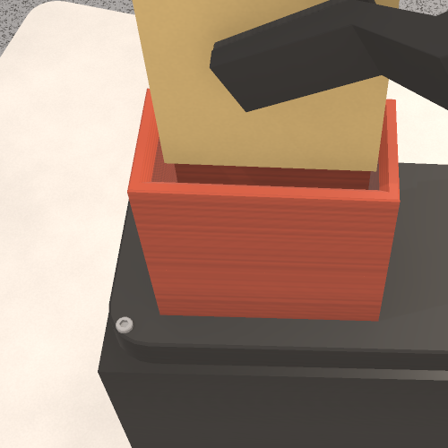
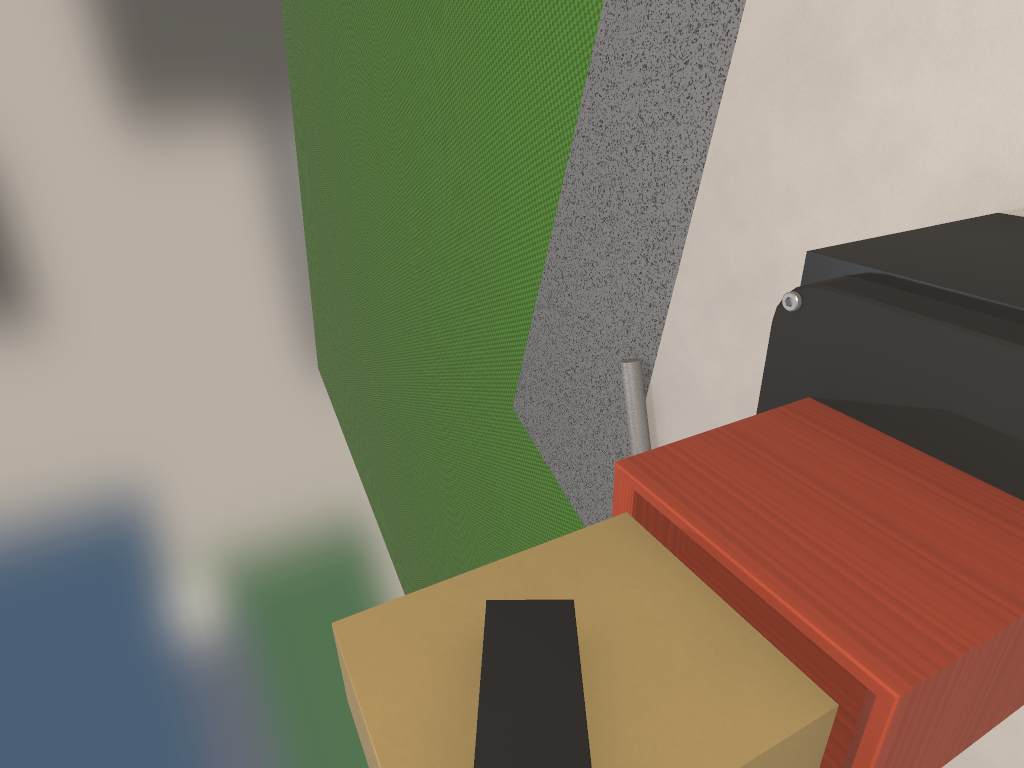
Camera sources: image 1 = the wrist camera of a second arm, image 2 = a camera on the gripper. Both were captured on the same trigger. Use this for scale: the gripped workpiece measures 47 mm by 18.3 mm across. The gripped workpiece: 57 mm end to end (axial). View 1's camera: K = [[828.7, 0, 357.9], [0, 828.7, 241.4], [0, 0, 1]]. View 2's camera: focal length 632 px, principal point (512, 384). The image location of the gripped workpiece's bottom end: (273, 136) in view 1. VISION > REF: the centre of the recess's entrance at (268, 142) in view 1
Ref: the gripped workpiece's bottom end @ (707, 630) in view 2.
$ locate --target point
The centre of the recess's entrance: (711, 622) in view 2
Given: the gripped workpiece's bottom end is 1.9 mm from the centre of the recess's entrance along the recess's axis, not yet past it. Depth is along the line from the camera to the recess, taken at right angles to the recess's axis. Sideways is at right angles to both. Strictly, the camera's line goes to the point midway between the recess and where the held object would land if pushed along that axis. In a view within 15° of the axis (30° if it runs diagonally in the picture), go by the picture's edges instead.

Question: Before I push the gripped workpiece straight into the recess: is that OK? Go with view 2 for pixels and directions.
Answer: Yes. It's lined up and straight, so guide it straight in.
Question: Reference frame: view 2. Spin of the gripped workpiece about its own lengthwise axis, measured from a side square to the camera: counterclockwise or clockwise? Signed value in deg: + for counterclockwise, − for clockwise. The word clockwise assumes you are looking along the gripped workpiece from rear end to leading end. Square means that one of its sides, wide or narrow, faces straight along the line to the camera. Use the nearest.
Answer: 32.1
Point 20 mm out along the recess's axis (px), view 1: (266, 79)
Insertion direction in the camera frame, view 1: [-0.07, 0.56, 0.83]
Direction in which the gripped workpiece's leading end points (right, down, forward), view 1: [-0.07, 0.56, 0.83]
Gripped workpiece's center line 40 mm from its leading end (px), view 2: (496, 736)
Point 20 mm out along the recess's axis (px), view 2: (616, 669)
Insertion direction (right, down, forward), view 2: [0.89, -0.23, 0.40]
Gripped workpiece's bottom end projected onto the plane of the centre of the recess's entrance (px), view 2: (716, 626)
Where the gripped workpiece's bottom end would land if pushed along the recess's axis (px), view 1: (273, 142)
